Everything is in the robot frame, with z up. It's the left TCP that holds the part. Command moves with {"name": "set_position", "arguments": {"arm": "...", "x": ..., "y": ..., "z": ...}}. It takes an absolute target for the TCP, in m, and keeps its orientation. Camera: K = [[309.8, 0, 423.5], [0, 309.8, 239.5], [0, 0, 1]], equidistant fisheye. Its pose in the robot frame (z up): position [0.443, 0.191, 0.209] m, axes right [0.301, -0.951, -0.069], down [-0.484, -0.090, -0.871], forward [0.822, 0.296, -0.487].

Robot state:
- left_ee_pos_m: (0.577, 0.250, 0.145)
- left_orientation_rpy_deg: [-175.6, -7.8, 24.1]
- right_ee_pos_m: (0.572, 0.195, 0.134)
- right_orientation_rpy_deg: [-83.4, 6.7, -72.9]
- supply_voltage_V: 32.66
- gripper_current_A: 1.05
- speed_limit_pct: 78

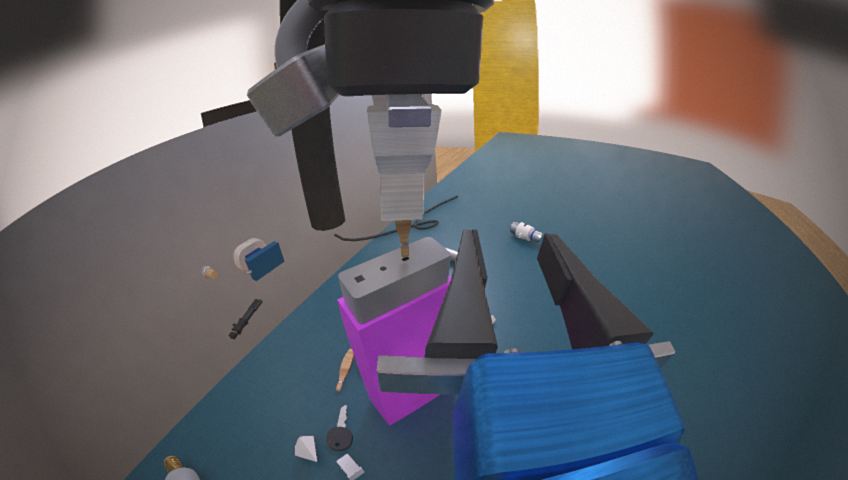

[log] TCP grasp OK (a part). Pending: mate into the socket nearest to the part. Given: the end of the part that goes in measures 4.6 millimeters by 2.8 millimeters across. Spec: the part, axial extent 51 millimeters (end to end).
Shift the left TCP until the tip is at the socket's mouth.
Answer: {"name": "set_position", "arguments": {"arm": "left", "x": 0.577, "y": 0.250, "z": 0.143}}
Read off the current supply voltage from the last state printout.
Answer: 32.66 V
